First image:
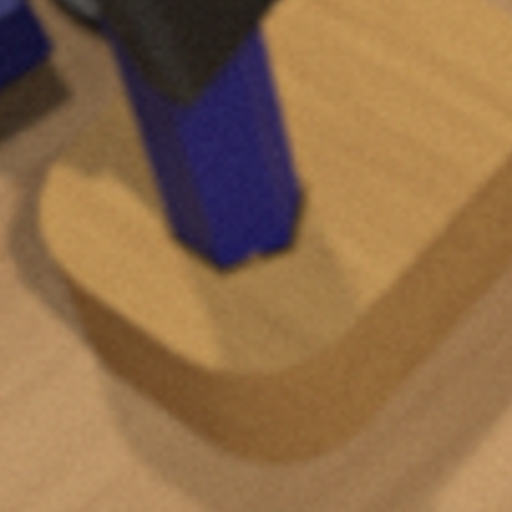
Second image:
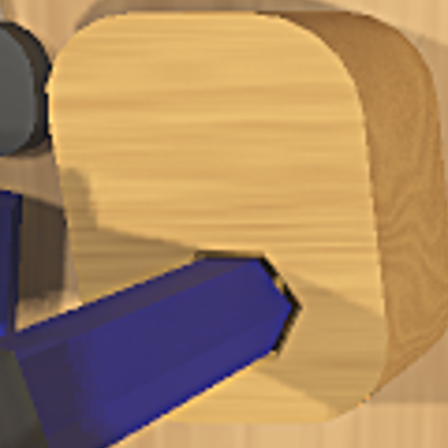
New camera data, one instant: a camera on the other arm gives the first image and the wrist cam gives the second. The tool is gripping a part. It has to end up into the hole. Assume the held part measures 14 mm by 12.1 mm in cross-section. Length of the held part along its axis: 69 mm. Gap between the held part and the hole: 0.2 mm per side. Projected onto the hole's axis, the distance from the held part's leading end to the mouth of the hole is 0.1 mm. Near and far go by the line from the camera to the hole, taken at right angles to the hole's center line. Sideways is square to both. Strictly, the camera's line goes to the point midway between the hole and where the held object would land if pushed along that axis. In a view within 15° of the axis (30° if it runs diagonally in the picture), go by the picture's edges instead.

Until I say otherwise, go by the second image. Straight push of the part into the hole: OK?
Yes. It's lined up and straight, so push it straight in.
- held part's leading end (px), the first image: [236, 209]
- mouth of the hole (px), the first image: [236, 209]
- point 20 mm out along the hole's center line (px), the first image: [205, 99]
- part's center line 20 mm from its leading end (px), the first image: [204, 99]
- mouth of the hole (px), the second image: [237, 305]
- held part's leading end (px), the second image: [236, 306]
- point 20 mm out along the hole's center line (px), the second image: [118, 363]
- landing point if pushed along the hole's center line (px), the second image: [237, 305]
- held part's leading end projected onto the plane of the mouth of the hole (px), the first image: [236, 209]
